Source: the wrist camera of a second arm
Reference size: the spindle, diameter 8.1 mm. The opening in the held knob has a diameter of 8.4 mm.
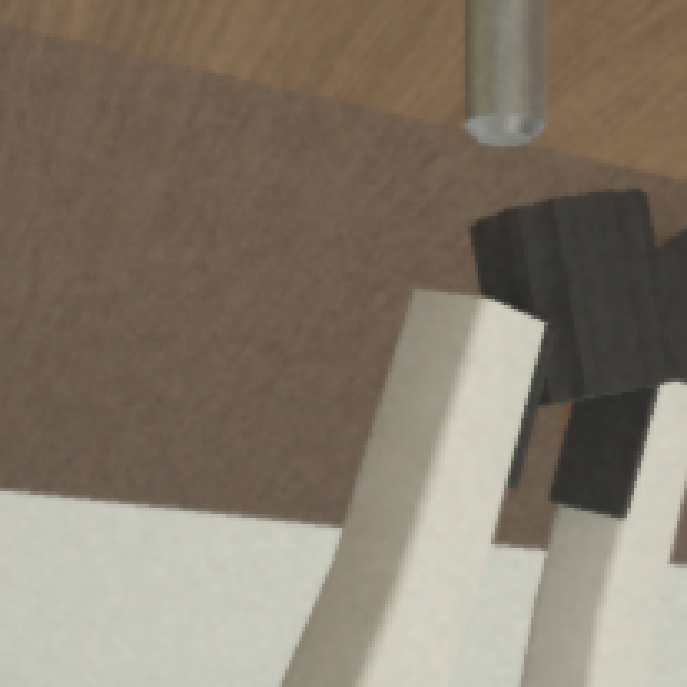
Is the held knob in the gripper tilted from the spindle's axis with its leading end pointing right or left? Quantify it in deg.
Left, 10.0°
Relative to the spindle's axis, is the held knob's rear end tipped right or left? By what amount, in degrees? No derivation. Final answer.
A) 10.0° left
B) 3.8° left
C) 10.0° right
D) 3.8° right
C
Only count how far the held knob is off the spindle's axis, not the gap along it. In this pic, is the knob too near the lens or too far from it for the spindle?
Too far
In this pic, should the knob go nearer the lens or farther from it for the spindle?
Nearer
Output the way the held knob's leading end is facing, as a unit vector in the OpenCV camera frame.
[-0.18, -0.98, -0.09]
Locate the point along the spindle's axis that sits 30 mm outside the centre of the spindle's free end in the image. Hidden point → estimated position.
(505, 441)
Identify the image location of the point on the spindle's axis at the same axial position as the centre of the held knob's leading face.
(505, 203)
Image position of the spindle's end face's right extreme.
(532, 138)
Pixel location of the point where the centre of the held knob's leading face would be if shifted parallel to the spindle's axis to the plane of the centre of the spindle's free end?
(557, 147)
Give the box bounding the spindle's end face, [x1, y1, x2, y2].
[477, 131, 532, 146]
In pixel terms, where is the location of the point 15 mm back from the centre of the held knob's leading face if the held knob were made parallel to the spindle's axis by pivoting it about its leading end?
(557, 358)
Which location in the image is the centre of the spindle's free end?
(505, 139)
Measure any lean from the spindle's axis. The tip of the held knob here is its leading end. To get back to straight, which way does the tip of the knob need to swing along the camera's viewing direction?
Away from the camera
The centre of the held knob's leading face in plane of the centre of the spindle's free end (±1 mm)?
No
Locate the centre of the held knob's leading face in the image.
(557, 210)
